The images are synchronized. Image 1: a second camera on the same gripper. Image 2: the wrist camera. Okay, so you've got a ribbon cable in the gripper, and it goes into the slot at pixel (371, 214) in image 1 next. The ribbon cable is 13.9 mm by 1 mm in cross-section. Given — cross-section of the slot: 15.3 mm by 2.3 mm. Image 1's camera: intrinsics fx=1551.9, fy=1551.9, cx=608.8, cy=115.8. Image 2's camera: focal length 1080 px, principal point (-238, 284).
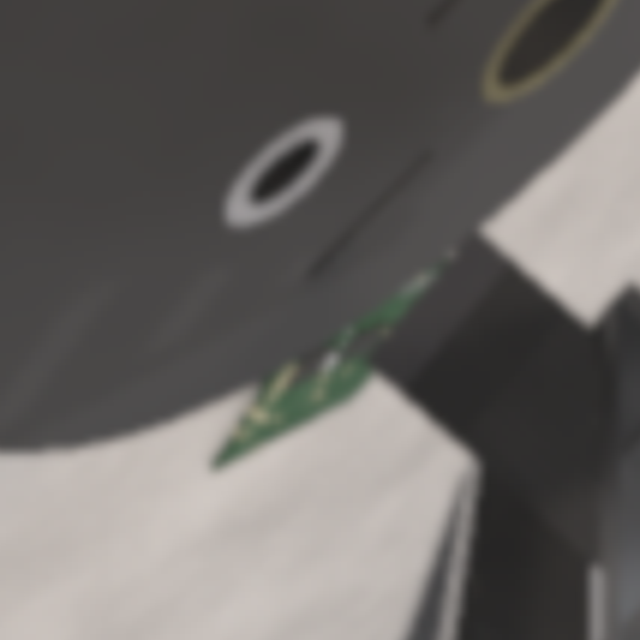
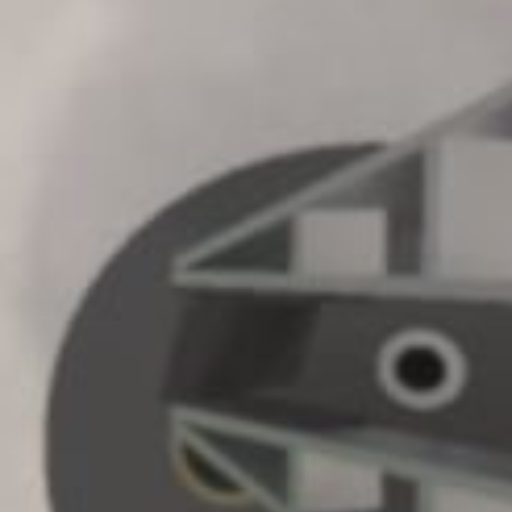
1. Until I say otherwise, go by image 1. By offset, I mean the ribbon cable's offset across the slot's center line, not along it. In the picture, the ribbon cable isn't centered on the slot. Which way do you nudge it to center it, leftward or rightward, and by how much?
Rightward, 1.6 mm
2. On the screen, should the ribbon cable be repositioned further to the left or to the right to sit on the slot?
It should be repositioned further to the right.
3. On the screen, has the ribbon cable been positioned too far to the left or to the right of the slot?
It has been positioned too far to the left.
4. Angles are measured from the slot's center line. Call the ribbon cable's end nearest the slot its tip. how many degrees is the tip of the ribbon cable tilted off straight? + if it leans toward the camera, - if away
+9°
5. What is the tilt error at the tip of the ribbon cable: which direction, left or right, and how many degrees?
Left, 5°
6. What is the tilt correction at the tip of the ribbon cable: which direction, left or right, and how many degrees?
Right, 5°
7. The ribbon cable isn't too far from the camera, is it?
No, it isn't.
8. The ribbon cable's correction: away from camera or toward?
Away from the camera.
